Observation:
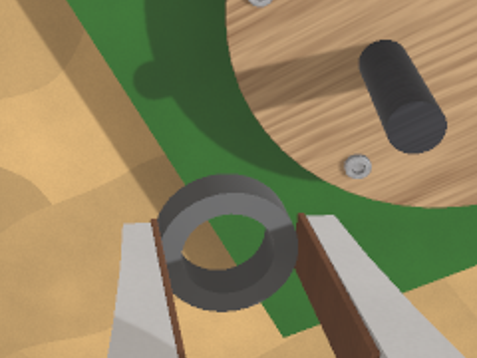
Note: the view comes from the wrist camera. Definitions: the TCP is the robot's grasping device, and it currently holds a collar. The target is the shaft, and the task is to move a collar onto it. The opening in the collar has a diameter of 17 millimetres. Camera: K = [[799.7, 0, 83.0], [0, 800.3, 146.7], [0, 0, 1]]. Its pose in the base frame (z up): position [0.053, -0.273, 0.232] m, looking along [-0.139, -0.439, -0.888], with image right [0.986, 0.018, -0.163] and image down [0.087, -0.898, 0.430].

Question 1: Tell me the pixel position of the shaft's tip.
(416, 128)
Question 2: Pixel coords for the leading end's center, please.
(220, 232)
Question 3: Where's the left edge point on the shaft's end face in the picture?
(386, 134)
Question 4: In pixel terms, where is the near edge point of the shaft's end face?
(412, 102)
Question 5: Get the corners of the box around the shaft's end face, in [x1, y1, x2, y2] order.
[386, 101, 447, 153]
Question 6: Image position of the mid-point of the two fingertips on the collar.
(225, 241)
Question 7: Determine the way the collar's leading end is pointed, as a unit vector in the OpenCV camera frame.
[-0.03, -0.43, 0.90]
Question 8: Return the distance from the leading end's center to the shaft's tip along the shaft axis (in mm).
15.1
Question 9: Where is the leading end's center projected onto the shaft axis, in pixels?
(434, 163)
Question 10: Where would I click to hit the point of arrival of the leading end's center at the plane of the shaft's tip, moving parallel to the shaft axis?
(221, 194)
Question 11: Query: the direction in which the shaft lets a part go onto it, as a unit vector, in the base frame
[0.00, 0.00, -1.00]
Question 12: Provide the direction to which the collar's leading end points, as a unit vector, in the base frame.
[-0.19, -0.01, -0.98]
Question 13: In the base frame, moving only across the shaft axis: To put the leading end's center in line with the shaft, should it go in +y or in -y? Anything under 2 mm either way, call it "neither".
+y
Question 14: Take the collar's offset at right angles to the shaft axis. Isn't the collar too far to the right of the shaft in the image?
No
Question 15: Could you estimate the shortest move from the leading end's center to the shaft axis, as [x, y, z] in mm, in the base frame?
[35.3, 18.4, 0.0]
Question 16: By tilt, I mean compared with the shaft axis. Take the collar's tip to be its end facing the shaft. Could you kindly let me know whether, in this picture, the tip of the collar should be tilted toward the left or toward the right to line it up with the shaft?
The tip should be tilted toward the right.
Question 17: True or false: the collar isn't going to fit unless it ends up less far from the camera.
True
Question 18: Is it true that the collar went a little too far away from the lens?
Yes
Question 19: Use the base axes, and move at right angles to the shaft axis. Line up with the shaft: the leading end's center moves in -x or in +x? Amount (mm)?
35.3 mm +x
